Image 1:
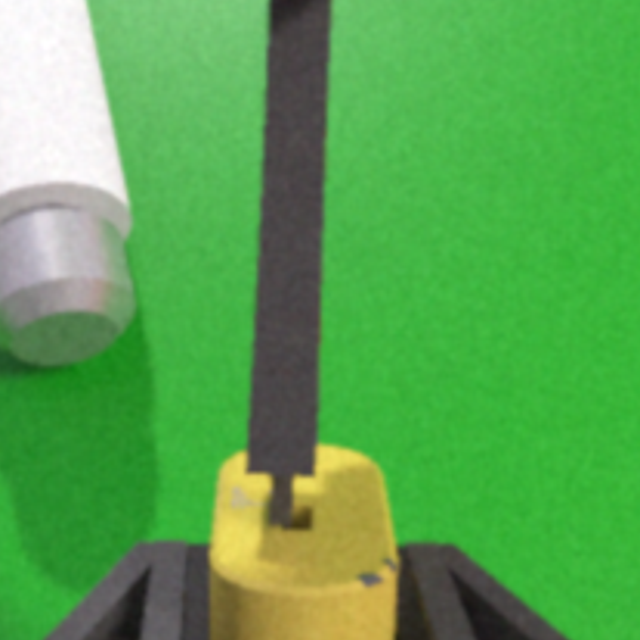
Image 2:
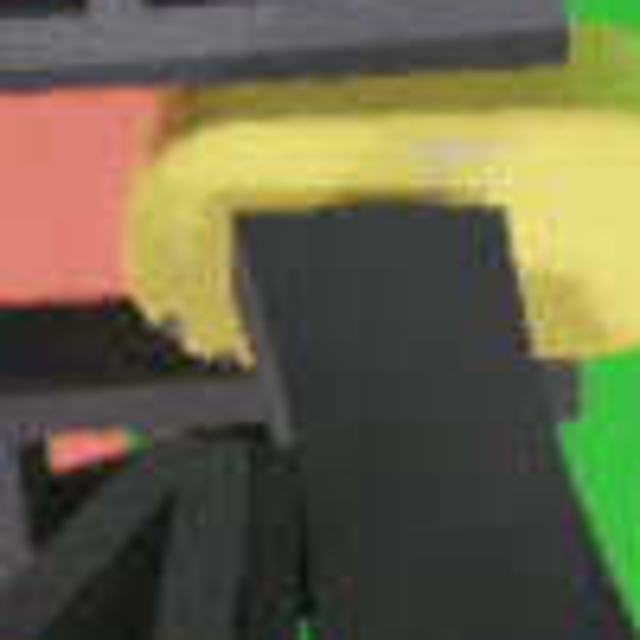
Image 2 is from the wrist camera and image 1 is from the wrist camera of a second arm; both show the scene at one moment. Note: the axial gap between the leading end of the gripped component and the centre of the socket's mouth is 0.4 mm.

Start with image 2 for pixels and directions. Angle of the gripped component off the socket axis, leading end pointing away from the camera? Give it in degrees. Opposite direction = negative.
-1.0

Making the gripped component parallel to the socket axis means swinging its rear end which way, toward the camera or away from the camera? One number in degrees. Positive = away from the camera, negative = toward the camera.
-1.0

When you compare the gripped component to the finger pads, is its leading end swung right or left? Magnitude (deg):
4.9° left

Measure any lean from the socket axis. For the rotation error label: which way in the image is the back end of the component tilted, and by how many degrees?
Right, 4.9°

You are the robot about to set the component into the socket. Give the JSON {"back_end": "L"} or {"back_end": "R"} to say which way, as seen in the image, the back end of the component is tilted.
{"back_end": "R"}

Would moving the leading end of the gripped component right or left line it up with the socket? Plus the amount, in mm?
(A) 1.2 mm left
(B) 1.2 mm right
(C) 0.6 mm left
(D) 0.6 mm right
B

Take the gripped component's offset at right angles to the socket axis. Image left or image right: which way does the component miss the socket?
Image left

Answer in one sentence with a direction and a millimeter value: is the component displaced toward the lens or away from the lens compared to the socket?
It is displaced 1.1 mm toward the lens.

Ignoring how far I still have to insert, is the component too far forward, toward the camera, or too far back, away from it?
It's too far forward.

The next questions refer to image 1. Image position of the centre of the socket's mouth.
[296, 515]

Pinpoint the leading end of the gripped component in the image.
[281, 516]

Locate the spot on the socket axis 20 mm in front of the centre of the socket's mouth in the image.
[303, 230]

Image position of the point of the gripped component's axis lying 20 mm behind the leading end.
[293, 224]

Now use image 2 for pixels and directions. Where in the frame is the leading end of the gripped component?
[360, 217]

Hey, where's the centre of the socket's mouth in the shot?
[385, 235]

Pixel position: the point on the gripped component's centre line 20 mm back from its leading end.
[401, 381]

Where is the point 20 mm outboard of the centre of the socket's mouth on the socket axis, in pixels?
[389, 394]

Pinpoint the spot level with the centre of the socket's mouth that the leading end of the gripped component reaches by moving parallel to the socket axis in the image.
[360, 215]

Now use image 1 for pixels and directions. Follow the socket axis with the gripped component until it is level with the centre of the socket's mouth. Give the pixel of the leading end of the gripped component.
[281, 521]

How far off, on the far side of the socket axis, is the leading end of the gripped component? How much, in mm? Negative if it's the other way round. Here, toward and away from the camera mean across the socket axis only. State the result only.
-1.2

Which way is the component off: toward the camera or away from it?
Toward the camera, 1.2 mm.
